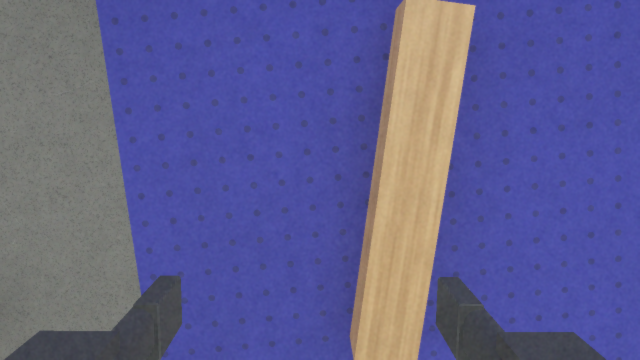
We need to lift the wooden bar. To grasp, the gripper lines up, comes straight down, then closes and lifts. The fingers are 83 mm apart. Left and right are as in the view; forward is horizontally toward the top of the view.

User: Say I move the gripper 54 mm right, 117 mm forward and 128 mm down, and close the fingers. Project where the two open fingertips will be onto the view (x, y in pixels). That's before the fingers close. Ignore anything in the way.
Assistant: (332, 9) and (480, 12)

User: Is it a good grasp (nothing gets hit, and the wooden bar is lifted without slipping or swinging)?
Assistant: Yes.

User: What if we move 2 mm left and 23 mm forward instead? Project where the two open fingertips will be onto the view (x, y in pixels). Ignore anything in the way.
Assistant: (172, 230) and (432, 231)

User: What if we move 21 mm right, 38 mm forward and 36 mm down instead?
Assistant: (257, 170) and (470, 172)

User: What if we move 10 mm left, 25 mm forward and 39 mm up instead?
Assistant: (90, 262) and (439, 263)

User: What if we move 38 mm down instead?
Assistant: (207, 263) and (411, 264)

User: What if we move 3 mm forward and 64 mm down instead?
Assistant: (219, 239) and (400, 240)

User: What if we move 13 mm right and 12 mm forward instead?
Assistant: (220, 264) and (477, 265)

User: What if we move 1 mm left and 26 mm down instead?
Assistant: (196, 274) and (415, 275)

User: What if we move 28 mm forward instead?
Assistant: (178, 215) and (439, 217)
